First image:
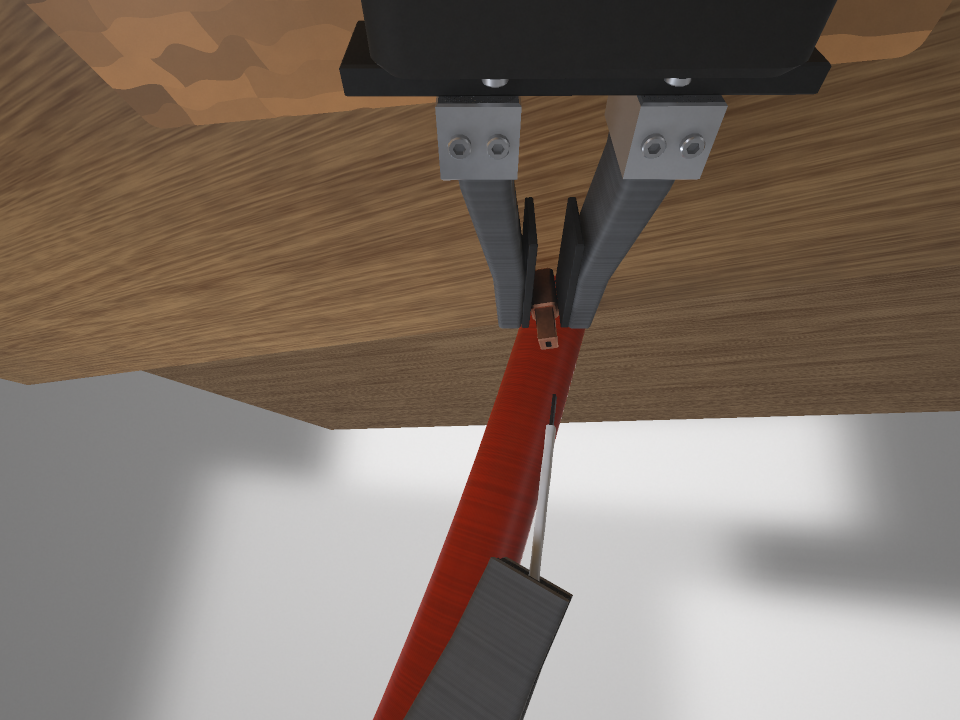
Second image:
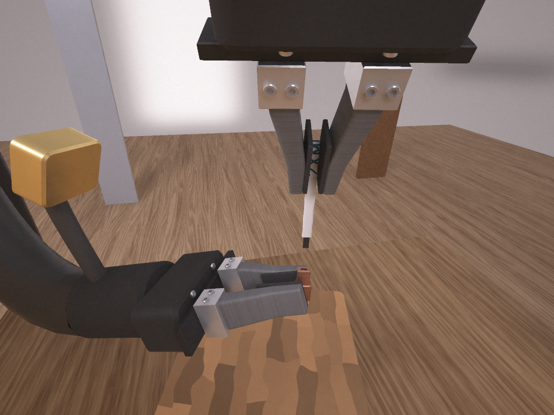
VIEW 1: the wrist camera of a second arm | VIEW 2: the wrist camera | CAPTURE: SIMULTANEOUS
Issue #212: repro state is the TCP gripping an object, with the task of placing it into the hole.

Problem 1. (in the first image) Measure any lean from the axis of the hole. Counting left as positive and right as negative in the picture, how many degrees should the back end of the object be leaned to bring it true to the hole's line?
-12.6°
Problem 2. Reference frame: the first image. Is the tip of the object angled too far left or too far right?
Too far right
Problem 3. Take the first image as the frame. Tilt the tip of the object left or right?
Left
